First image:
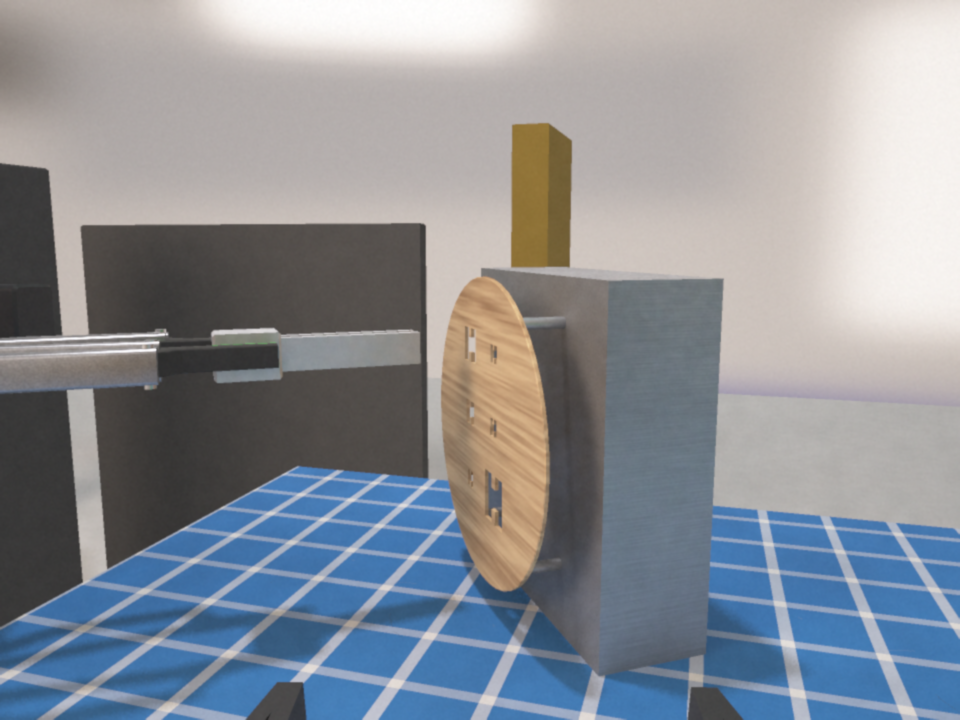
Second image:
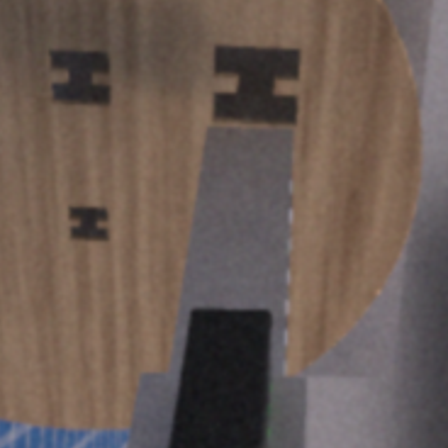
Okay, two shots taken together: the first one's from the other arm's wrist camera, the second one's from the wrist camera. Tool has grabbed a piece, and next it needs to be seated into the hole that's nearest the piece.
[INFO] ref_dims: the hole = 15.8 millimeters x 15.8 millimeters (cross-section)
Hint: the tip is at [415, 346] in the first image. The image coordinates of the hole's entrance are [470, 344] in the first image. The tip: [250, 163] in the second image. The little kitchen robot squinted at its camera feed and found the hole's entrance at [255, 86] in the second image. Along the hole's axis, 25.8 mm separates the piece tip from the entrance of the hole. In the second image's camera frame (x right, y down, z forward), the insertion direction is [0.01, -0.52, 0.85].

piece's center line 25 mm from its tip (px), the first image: [360, 349]
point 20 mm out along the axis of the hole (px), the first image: [428, 346]
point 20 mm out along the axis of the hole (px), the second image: [249, 141]
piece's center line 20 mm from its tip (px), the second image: [243, 236]
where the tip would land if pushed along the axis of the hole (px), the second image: [257, 90]
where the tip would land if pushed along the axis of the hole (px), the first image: [470, 343]

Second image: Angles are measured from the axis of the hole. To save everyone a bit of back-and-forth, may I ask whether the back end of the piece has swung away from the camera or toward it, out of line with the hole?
Away

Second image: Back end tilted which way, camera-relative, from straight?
Away from the camera.

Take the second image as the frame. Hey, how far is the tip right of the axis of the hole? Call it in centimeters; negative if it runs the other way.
0.05

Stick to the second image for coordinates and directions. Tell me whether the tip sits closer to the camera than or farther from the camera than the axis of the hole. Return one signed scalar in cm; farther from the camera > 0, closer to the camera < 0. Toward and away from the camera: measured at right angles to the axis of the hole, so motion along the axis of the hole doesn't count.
0.07
